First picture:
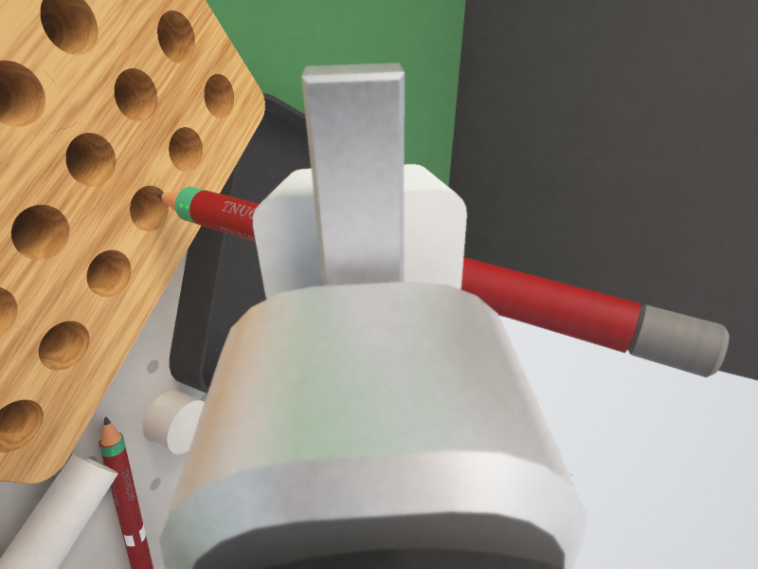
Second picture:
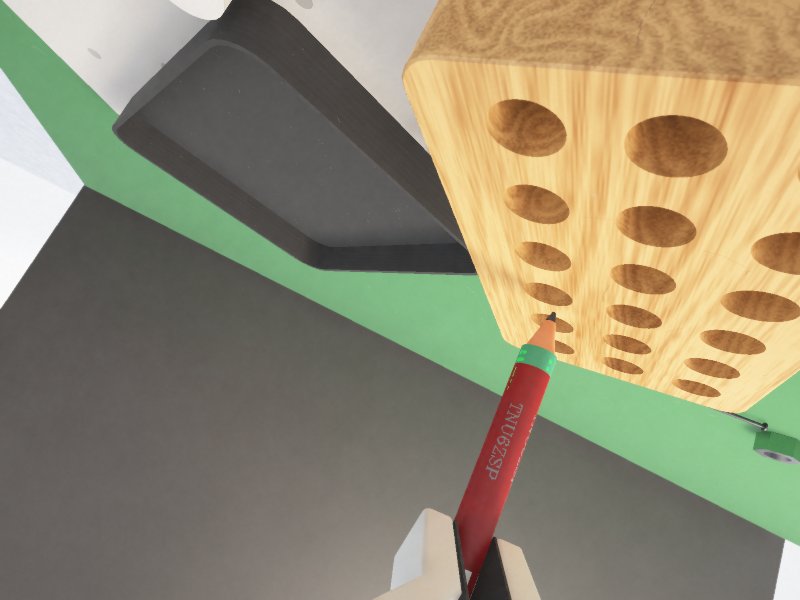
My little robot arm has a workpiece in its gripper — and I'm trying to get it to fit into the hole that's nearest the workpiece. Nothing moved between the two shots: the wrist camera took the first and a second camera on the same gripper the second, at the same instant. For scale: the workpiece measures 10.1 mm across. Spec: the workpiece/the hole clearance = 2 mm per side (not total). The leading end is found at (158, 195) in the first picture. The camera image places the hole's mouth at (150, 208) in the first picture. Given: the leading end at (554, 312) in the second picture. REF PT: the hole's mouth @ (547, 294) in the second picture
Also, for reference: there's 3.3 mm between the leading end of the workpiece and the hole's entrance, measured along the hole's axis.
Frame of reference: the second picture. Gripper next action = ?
Swing the workpiece's rear end 2.6° farther from the camera, pivoting on its leading end. Shift the workpiece 3.3 mm left and 3.3 mm closer to the camera. Then slide it straight in.
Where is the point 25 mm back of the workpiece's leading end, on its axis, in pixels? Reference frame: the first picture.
(220, 212)
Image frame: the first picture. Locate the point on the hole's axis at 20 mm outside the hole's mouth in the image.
(199, 220)
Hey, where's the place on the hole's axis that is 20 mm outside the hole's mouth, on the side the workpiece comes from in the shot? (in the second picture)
(524, 359)
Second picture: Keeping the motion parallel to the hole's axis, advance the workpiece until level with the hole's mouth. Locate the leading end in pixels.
(557, 302)
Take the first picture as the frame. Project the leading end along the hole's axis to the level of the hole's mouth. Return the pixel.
(150, 193)
